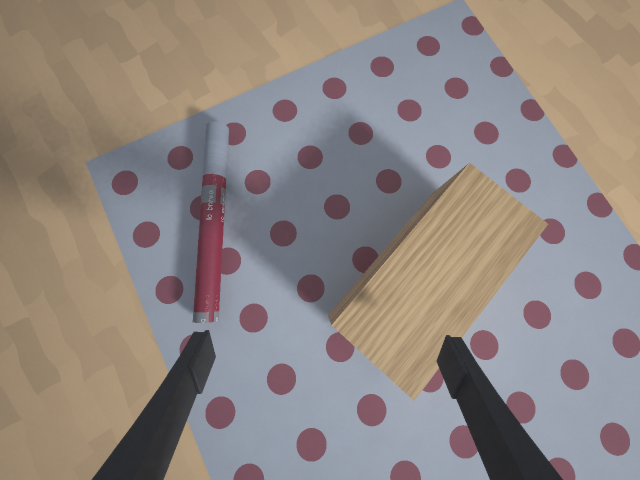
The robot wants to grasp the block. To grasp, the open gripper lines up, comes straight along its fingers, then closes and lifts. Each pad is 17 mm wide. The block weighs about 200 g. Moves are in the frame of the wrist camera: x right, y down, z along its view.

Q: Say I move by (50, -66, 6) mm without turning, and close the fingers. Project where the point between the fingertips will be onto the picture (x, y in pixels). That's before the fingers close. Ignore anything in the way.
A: (437, 194)

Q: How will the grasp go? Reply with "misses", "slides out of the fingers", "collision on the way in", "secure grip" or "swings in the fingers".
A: misses
